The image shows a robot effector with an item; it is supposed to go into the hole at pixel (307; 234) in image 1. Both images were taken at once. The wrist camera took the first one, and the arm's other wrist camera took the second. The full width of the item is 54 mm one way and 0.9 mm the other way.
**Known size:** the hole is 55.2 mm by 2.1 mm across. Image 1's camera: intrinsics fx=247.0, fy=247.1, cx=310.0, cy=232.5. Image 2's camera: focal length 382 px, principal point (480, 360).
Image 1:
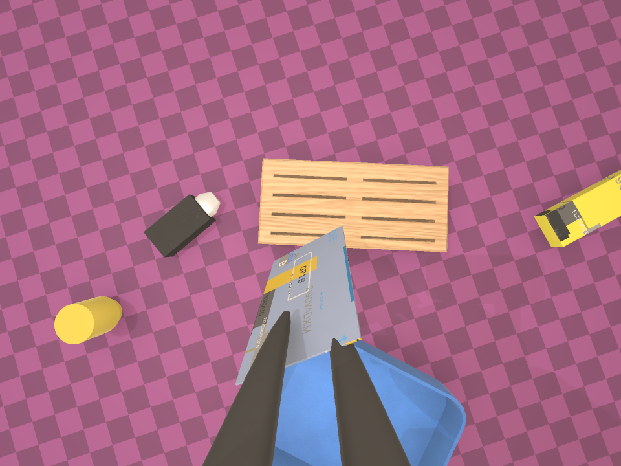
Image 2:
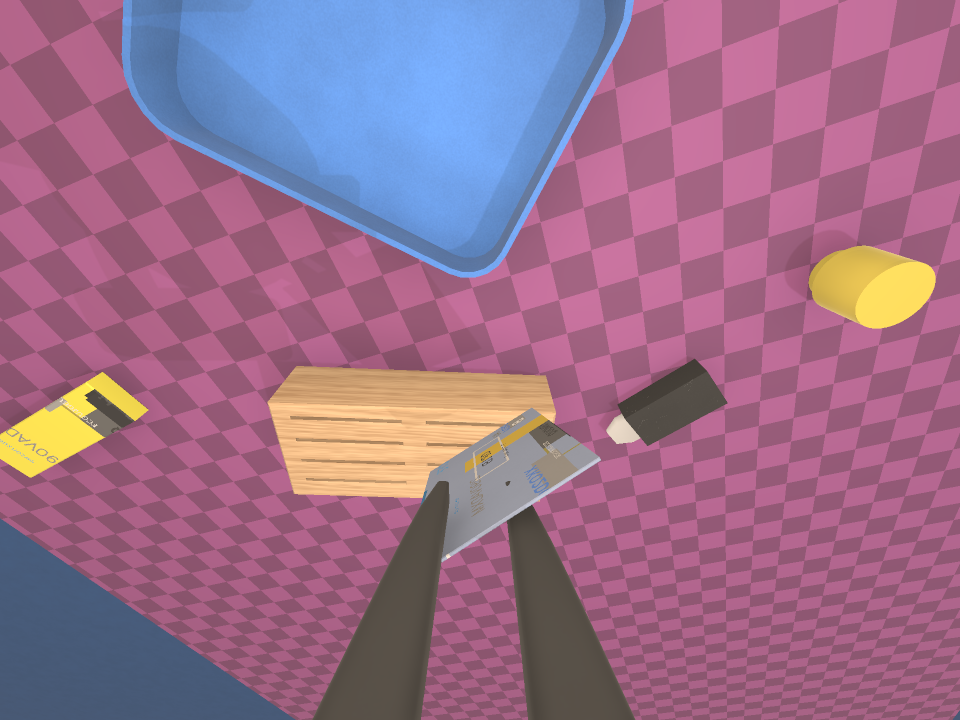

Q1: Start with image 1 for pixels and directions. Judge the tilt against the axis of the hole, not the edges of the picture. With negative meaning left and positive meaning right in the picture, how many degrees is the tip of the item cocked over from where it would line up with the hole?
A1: 2.6°
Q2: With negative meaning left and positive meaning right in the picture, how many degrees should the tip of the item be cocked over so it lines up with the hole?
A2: -2.6°
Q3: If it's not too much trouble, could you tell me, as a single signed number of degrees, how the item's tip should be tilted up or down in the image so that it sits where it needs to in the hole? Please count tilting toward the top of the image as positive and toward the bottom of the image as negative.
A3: -29.8°
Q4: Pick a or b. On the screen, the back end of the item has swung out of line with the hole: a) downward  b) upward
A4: a
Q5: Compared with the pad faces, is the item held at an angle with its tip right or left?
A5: right
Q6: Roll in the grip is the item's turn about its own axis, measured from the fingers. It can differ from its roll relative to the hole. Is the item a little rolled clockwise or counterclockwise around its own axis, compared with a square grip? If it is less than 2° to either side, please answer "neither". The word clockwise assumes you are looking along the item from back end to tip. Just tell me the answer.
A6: counterclockwise
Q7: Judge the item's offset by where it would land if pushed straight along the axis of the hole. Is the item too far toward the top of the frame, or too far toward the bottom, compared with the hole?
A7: Too far toward the bottom
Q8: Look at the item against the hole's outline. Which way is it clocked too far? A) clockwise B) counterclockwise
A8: B
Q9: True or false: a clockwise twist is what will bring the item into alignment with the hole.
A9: True
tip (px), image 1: (306, 244)
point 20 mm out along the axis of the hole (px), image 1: (307, 233)
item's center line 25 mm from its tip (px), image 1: (304, 266)
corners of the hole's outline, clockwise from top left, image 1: (271, 231), (344, 235), (344, 237), (271, 234)
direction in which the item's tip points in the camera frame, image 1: [0.04, -0.46, 0.89]
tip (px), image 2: (481, 440)
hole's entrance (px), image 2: (481, 425)
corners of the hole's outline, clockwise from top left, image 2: (426, 421), (535, 425), (534, 428), (426, 424)
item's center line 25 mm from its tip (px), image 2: (484, 454)
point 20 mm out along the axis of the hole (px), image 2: (481, 453)
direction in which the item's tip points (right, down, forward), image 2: [-0.04, -0.01, 1.00]
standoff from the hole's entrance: 19.0 mm
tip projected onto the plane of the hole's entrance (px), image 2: (481, 413)
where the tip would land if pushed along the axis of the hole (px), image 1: (307, 244)
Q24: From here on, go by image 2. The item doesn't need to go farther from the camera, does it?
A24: Yes, it does.
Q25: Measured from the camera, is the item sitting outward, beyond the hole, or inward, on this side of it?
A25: Inward
